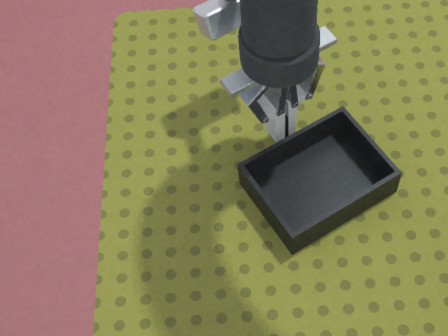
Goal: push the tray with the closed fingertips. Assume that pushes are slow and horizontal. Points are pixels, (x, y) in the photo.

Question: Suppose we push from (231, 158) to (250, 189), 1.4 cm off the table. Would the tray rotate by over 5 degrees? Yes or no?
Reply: Yes
